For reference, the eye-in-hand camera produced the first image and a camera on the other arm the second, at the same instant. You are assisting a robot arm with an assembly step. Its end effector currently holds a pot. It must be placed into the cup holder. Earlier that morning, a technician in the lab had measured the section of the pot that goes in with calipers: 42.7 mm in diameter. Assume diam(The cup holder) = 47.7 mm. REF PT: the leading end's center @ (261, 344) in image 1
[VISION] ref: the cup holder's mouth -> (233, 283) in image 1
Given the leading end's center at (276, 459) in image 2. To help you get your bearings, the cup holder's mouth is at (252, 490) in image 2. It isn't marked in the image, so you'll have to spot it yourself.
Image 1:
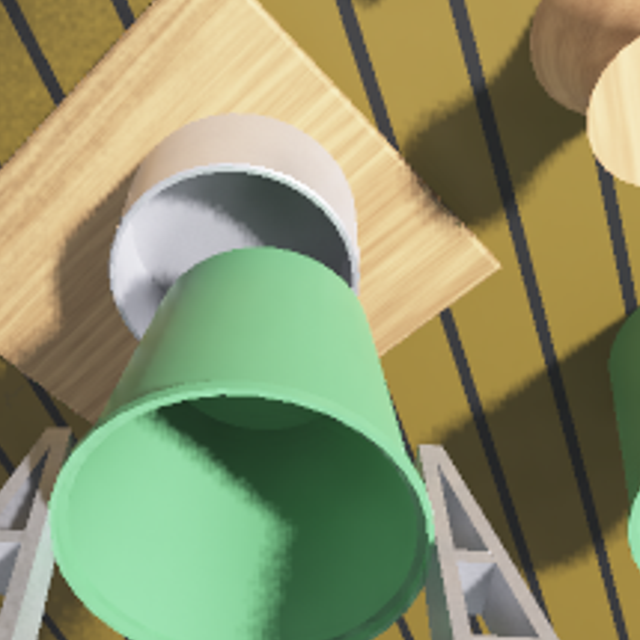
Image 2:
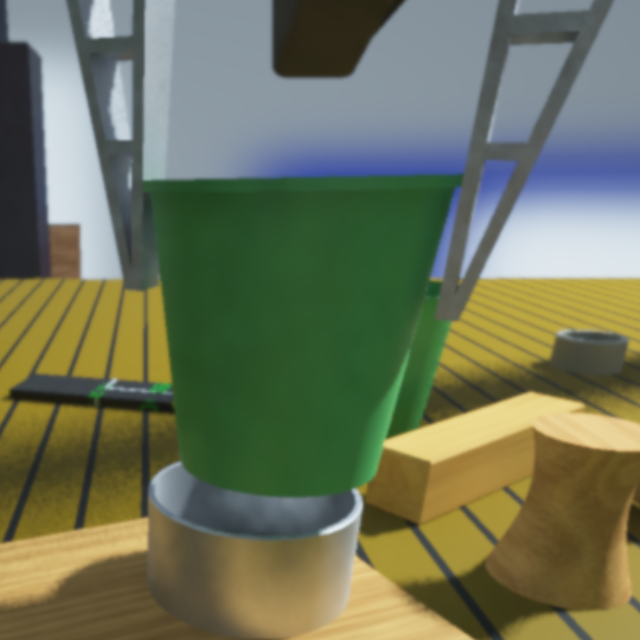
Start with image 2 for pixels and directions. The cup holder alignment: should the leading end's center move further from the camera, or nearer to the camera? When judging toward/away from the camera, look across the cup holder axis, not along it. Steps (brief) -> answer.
Image 2: leading end at (276, 459), cup holder at (252, 490)
Image 1: leading end at (261, 344), cup holder at (233, 283)
Let g be the gap along the axis, d the offset away from image 2's camera, and s the offset to the right in image 2
s ≈ 4.7 mm
In image 2 it looks 7.2 mm out along the axis: 0.92 g + 0.4 d - 0.01 s = 7.2
In image 1 it looks 11.1 mm out along the axis: 0.5 g - 0.82 d - 0.28 s = 11.1
Solving: g = 11.4 mm, d = -8.2 mm
So: Further
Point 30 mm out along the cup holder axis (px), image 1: (222, 367)
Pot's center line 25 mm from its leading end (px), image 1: (253, 420)
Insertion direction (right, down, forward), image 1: [0.04, -0.63, 0.77]
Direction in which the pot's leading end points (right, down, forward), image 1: [0.05, -0.63, 0.78]
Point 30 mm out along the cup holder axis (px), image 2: (262, 367)
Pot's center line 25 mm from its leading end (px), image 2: (284, 347)
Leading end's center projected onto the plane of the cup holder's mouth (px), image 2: (271, 506)
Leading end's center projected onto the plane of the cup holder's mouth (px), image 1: (264, 314)

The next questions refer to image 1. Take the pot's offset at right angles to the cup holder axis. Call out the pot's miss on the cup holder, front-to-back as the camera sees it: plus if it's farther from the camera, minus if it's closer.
+6.5 mm
